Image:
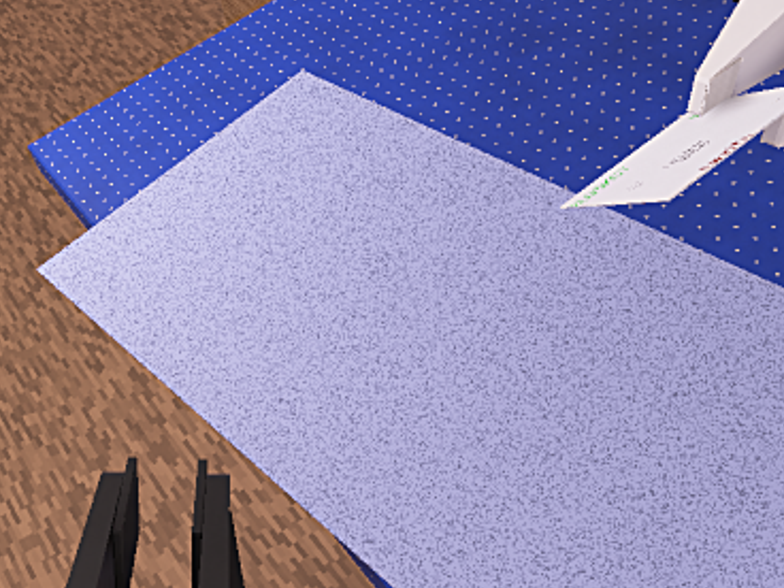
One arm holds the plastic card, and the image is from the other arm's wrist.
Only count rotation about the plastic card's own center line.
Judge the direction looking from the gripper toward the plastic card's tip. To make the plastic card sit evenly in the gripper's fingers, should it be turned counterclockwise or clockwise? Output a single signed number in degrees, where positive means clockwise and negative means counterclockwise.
-31.9
